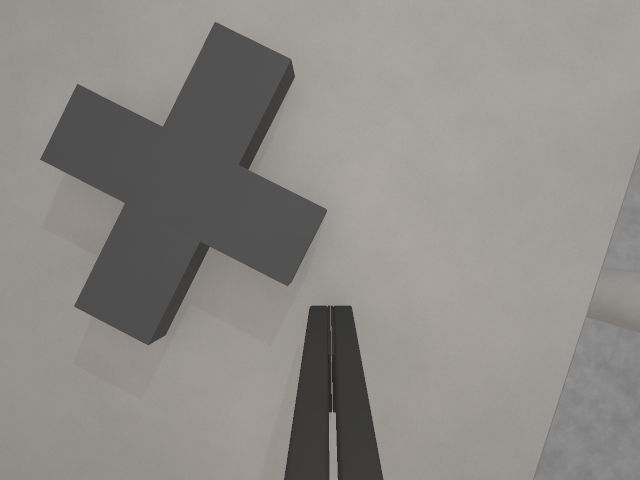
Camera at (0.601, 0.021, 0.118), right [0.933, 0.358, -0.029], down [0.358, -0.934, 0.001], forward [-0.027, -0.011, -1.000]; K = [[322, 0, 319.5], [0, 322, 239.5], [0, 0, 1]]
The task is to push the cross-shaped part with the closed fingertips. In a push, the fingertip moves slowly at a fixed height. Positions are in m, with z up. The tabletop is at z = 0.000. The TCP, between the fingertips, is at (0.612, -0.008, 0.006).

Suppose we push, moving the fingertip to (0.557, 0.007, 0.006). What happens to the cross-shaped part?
It slides along with almost no turn.

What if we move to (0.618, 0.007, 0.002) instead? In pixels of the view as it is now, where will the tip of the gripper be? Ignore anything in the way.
(361, 292)
